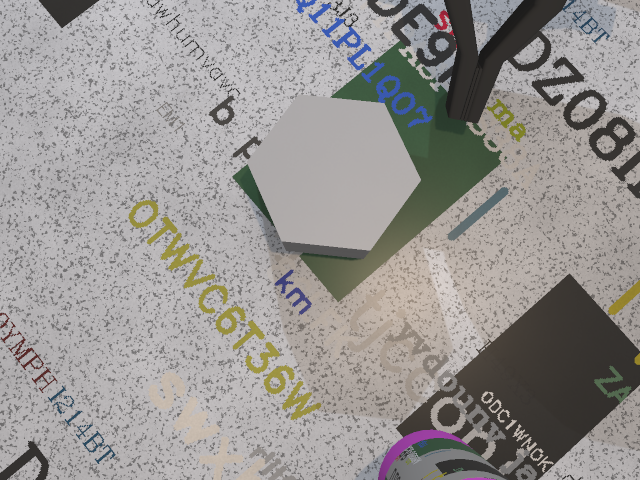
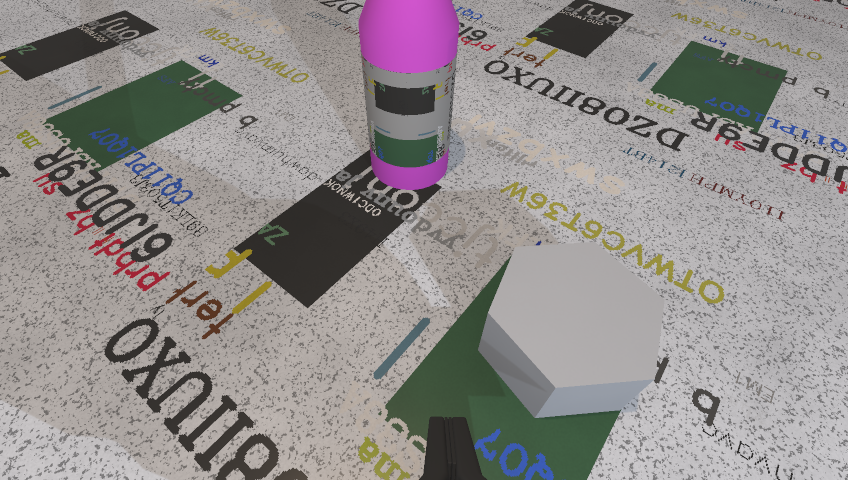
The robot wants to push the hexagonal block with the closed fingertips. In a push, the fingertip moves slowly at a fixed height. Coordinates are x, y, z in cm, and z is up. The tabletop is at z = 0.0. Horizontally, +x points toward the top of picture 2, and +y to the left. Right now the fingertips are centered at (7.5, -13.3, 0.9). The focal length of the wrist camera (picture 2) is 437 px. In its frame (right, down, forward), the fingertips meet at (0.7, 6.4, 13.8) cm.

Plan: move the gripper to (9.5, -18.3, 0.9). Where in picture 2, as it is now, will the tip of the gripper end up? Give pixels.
(590, 381)

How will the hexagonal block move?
It slides, and turns counterclockwise by about 35° (seen from above).
